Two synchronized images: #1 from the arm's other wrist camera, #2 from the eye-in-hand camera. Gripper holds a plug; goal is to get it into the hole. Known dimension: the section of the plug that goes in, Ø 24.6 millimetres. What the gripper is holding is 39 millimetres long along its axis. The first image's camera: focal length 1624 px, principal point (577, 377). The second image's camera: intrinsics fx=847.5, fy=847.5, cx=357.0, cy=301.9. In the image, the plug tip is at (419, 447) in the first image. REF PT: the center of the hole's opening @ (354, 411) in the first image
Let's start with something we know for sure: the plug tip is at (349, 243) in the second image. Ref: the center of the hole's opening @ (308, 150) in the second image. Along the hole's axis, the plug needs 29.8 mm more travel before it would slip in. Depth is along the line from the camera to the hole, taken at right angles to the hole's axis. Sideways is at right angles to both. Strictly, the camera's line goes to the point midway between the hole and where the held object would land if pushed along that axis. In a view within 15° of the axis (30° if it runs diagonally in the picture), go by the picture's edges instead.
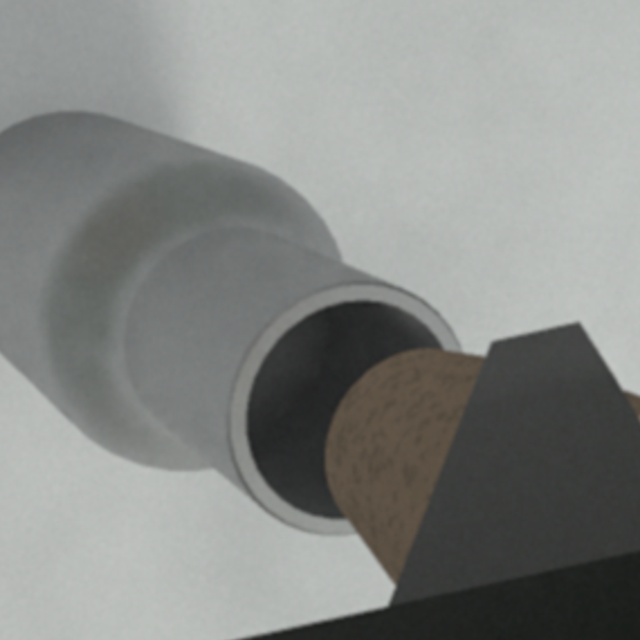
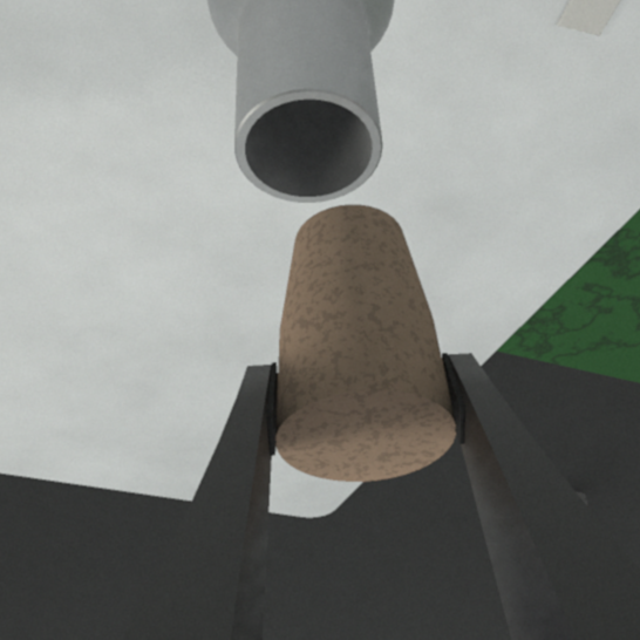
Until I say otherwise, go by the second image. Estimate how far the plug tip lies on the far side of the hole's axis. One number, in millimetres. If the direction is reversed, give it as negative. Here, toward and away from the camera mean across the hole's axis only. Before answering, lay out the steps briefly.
The second image: tip at (349, 243), hole at (308, 150)
The first image: tip at (419, 447), hole at (354, 411)
Let g be the gap along the axis, d the offset away from the second image's camera, and s the offset to the right in the second image
s ≈ 6.4 mm
In the second image it looks 16.0 mm out along the axis: 0.66 g + 0.76 d - 0.02 s = 16.0
In the first image it looks -0.3 mm across the axis (down is positive): -0.79 d - 0.61 s = -0.3
Solving: g = 29.7 mm, d = -4.6 mm
So: -4.6
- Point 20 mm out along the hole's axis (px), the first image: (432, 458)
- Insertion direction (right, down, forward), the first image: [-0.51, -0.23, 0.83]
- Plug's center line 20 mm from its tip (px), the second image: (357, 336)
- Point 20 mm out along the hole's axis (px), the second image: (312, 223)
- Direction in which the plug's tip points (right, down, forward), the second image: [-0.07, -0.78, 0.63]
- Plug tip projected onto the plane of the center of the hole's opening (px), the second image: (340, 131)
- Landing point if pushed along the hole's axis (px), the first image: (301, 375)
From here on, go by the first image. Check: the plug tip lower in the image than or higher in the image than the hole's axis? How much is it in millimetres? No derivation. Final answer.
0.3 mm higher
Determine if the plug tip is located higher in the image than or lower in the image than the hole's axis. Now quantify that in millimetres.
0.3 mm higher
